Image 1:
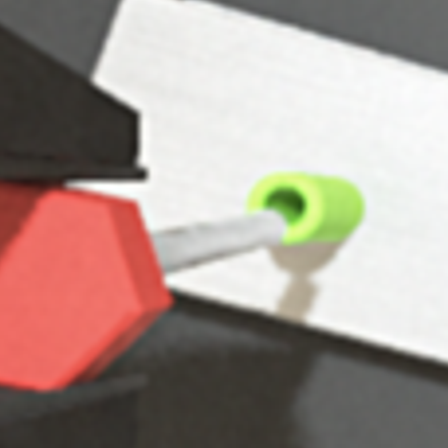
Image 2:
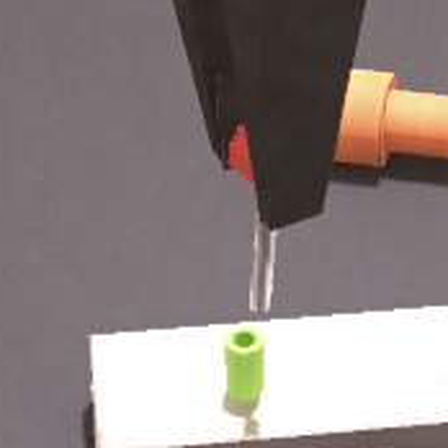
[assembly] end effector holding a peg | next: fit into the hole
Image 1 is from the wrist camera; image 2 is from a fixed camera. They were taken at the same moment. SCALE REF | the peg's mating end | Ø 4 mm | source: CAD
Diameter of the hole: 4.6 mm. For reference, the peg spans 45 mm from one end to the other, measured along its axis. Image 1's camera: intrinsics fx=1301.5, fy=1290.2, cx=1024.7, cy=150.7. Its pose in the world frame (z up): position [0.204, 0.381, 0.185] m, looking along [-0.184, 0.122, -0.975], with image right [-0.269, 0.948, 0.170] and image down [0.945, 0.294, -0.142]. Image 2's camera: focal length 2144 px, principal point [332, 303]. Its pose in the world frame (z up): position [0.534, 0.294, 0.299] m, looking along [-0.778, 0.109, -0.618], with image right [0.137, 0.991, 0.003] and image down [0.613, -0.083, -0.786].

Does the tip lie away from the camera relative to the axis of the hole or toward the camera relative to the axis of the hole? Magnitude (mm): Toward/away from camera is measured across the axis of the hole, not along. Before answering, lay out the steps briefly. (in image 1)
Image 1: tip at [267, 228], hole at [282, 206]
Image 2: tip at [259, 307], hole at [244, 338]
Let g be the gap along the axis, d the offset away from image 1's camera, and s the offset downward in image 1
s ≈ 2.4 mm
In image 1 it looks 1.2 mm out along the axis: 0.36 g + 0.93 d - 0.02 s = 1.2
In image 2 it looks 5.9 mm out along the axis: 0.72 g - 0.25 d - 0.65 s = 5.9
Solving: g = 9.5 mm, d = -2.4 mm
Answer: 2.4 mm toward

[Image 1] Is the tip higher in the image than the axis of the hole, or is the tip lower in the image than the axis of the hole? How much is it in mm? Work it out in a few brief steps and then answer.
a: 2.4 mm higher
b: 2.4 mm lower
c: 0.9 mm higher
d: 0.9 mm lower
Tip at [267, 228], hole at [282, 206]
Gap along the axis ≈ 9.5 mm
Pushed straight in, it lands at [304, 228]
Its miss has a component of 21.2 px down in the image
Scale that way ≈ 8.99 px/mm
Offset = 21.2 / 8.99 = 2.4 mm
Answer: b

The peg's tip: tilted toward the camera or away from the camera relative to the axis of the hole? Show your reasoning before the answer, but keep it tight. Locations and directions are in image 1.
Tip at [267, 228]
30 mm back along its center line: [120, 262]
If it were straight, that would be at [107, 228]
The difference has a component of 14.7 px toward the camera
At about 13.51 px/mm, that's 14.7 / 13.51 = 1.1 mm
Its tail end leans asin(1.1 / 30) = 2° that way, so its tip points away from the camera
Answer: Away
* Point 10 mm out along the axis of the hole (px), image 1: [242, 205]
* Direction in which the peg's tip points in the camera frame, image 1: [-0.18, -0.03, 0.98]
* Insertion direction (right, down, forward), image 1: [-0.15, 0.06, 0.99]
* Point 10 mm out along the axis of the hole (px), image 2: [243, 301]
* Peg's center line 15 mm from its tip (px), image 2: [263, 254]
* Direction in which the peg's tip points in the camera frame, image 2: [-0.08, 0.68, 0.73]
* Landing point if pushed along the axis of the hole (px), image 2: [259, 342]

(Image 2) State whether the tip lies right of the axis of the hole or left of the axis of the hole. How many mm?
3.0 mm right

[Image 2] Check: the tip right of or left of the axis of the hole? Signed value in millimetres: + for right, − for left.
3.0
